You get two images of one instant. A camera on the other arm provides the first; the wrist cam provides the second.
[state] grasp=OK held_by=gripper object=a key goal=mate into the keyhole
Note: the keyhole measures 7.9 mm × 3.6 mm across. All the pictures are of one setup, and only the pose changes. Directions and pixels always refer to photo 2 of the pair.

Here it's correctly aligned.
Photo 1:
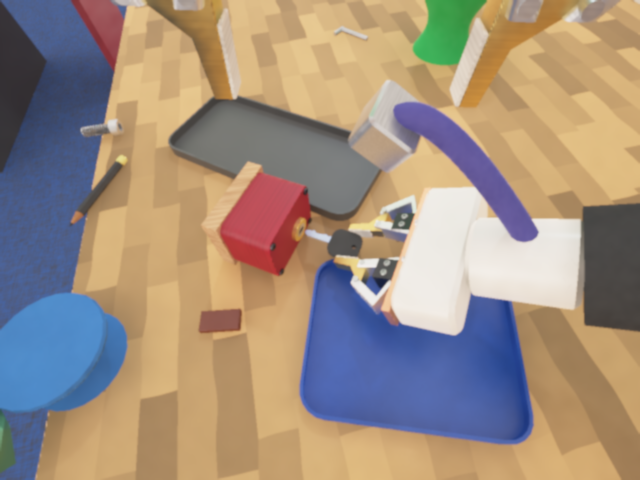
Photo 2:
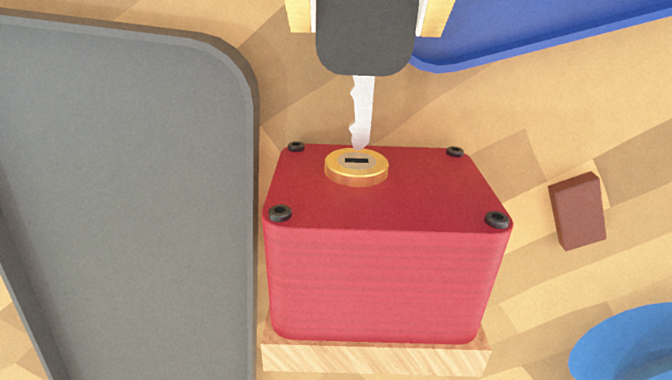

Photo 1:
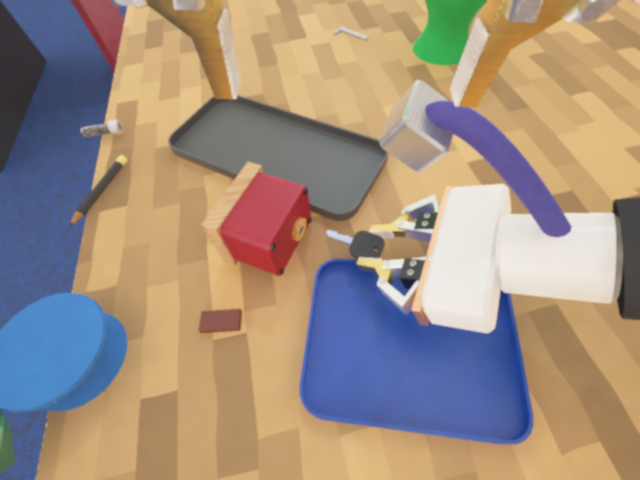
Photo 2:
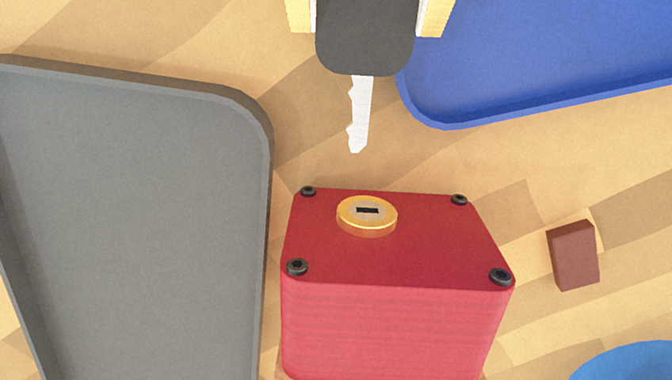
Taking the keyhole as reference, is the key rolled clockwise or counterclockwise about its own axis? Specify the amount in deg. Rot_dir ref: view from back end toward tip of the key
0°
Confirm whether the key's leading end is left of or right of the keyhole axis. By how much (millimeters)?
6.4 mm left
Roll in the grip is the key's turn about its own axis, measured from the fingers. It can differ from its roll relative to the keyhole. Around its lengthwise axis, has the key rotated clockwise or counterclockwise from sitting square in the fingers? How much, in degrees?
0°
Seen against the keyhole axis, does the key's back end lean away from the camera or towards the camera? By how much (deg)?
2° away
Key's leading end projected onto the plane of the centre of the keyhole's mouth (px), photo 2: (349, 209)

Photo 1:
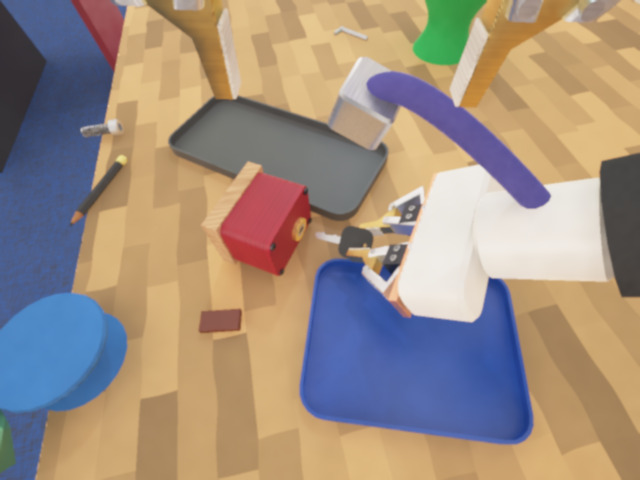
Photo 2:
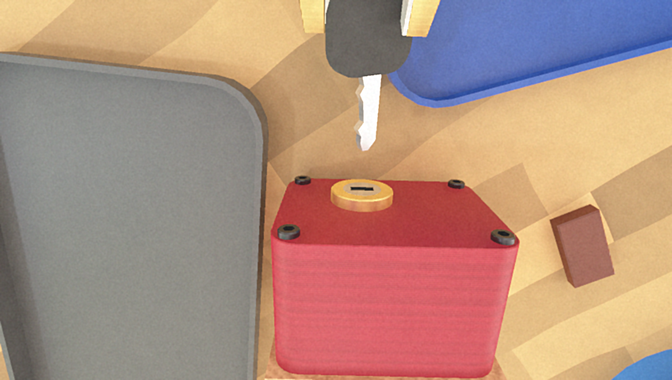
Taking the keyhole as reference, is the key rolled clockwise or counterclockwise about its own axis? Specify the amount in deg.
32° counterclockwise
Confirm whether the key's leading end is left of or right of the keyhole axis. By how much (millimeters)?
0.4 mm left
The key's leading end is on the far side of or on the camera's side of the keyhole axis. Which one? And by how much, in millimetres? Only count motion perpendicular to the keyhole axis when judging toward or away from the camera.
1.3 mm to the camera's side
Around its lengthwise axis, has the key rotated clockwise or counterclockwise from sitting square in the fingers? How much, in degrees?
32° counterclockwise
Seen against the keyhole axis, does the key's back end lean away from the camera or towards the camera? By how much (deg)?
10° towards
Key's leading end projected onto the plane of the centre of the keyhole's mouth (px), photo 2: (360, 190)

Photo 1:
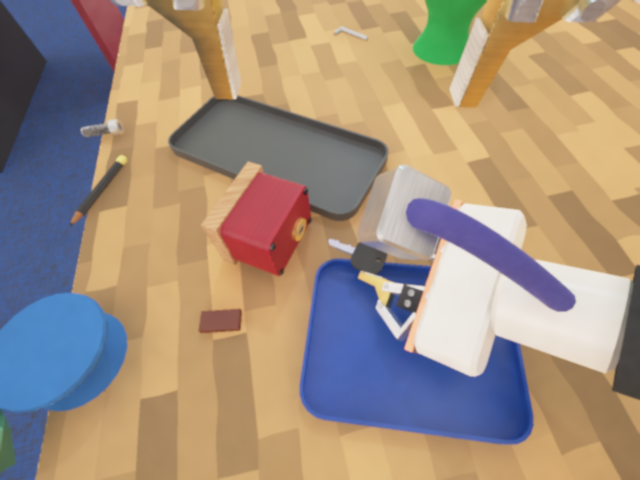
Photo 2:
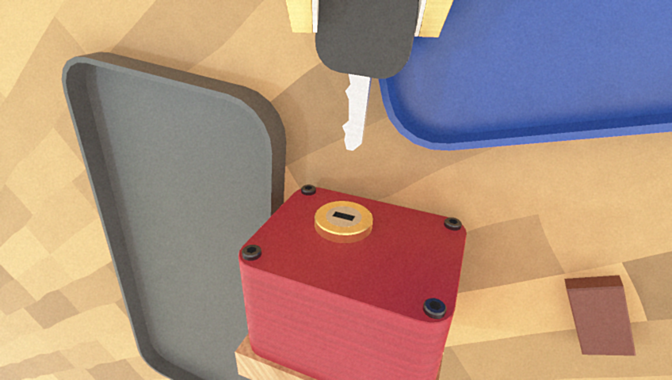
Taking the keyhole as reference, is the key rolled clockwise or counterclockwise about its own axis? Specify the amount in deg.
4° counterclockwise
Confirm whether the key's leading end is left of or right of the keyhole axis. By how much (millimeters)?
1.2 mm right
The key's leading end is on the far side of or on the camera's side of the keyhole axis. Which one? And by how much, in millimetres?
0.5 mm to the camera's side
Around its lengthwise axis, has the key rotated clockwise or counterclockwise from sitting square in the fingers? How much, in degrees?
17° clockwise
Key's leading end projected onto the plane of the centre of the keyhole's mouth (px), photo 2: (347, 217)

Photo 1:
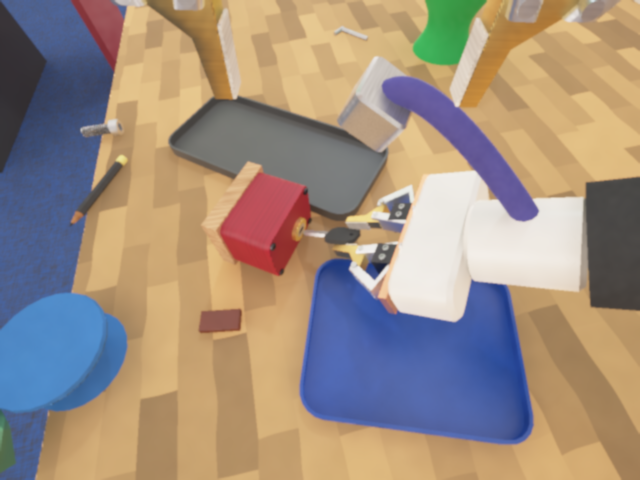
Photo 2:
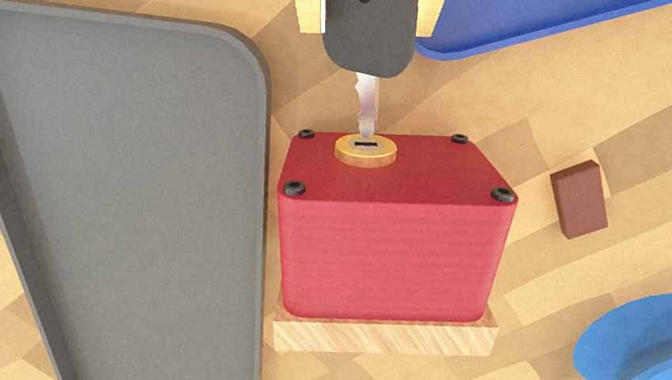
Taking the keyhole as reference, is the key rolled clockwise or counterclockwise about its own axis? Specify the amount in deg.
30° clockwise
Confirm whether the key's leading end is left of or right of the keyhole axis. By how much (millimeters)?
0.1 mm left
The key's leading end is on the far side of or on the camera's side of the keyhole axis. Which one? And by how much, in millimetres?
1.7 mm to the far side
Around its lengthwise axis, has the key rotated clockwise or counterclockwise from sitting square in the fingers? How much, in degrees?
29° clockwise
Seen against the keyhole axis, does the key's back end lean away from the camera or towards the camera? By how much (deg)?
17° towards
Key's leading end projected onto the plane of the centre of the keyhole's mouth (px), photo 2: (365, 142)

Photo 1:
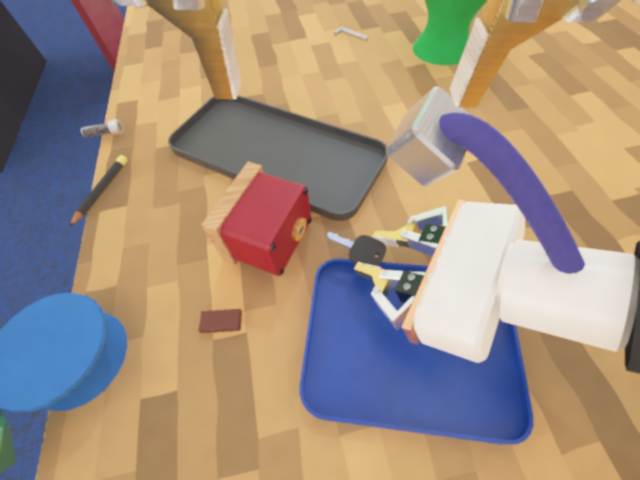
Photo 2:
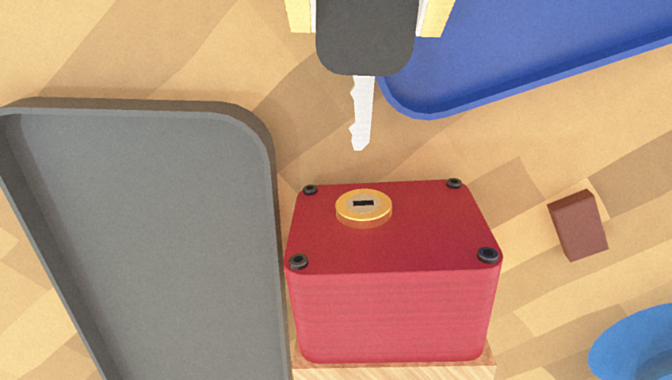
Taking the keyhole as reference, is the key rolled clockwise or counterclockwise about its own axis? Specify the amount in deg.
1° counterclockwise
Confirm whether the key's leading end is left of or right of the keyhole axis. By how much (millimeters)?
1.3 mm left
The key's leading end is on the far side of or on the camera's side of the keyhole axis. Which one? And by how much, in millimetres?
6.1 mm to the camera's side
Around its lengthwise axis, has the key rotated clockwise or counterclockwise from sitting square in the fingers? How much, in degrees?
0°
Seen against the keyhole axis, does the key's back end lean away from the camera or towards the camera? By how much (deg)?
1° away
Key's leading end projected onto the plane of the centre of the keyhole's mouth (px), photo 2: (360, 212)
